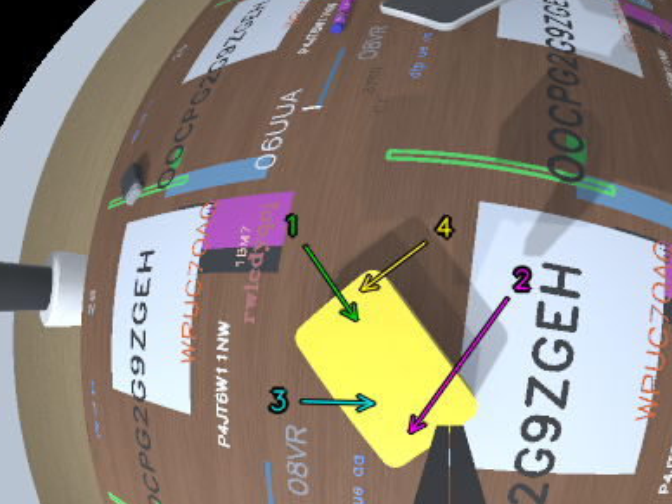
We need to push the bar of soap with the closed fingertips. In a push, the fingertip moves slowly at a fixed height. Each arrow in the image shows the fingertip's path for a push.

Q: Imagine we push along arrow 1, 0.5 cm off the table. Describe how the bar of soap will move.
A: It slides along with almost no turn.

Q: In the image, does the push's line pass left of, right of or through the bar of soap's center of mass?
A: Through it

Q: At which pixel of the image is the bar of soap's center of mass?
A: (386, 368)

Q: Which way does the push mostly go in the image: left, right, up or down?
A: down

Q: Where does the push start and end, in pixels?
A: From (305, 246) to (355, 319)
